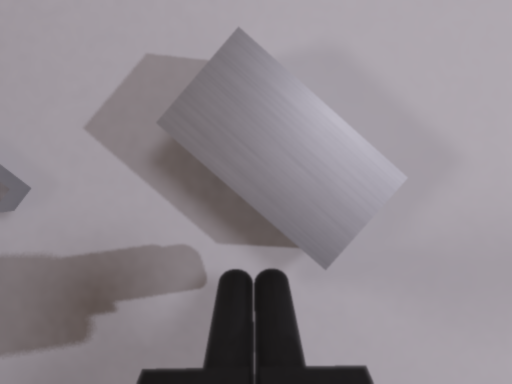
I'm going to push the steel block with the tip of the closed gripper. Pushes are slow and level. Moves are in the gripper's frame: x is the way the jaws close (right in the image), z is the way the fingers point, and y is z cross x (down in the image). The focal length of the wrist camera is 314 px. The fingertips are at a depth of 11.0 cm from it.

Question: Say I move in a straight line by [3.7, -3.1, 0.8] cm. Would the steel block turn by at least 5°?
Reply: Yes.
